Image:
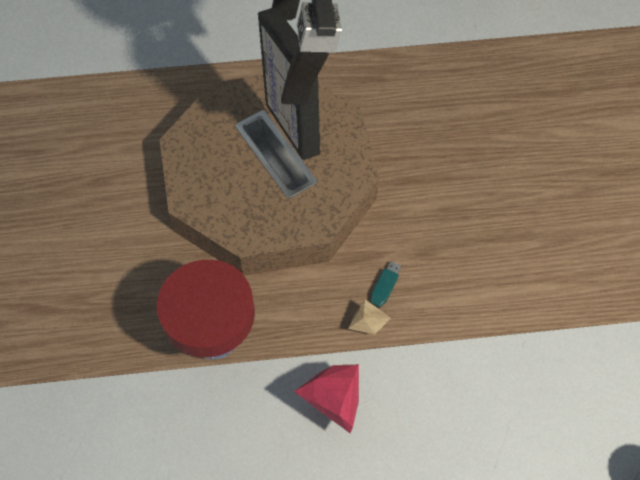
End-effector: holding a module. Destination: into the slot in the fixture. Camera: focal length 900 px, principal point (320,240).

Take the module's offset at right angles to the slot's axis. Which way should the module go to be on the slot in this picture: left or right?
left

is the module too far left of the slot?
no

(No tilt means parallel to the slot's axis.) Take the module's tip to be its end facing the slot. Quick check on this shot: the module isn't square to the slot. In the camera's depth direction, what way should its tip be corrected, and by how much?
Away from the camera, 12°

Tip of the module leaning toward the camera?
Yes

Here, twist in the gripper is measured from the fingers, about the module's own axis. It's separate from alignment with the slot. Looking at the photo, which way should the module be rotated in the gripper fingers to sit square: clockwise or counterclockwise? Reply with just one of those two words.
clockwise

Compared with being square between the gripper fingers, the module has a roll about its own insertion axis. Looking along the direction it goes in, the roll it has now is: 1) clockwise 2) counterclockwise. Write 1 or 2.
2

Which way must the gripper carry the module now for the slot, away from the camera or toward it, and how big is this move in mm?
Away from the camera, 3.4 mm.

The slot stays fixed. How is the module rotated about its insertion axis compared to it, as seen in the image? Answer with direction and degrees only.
clockwise 7 degrees

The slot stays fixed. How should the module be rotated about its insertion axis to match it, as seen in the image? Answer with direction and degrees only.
counterclockwise 7 degrees
